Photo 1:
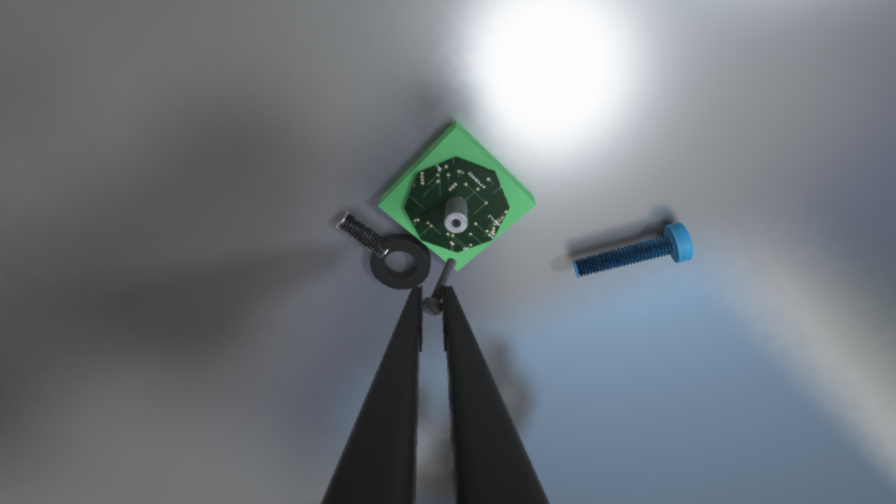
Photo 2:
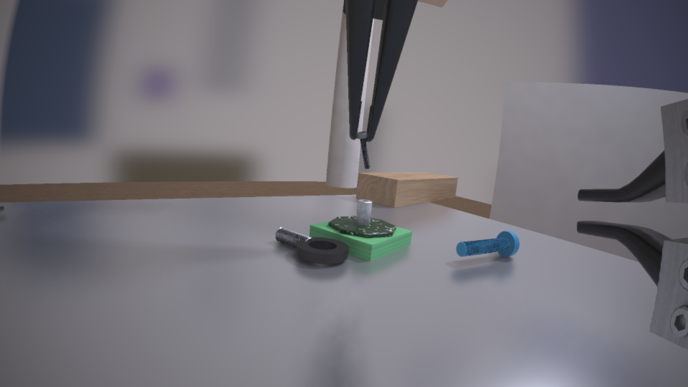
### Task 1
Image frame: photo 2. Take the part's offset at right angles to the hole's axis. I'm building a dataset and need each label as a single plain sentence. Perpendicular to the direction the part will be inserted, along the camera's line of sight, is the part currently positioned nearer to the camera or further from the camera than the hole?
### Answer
It is positioned nearer to the camera.
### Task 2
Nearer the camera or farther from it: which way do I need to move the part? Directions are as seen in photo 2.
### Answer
Farther from it.
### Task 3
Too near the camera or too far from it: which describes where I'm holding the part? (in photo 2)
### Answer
Too near the camera.
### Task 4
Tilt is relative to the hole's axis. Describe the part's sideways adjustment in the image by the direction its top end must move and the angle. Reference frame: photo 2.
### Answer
Right, 14.4°
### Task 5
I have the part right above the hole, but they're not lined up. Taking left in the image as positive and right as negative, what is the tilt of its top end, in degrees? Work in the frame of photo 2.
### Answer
14.4°
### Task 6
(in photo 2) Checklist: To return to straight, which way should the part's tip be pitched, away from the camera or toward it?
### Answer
The tip should be pitched 17.3° toward the camera.
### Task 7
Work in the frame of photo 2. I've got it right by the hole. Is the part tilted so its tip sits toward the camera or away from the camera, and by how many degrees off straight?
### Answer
Tip away from the camera, 17.3°
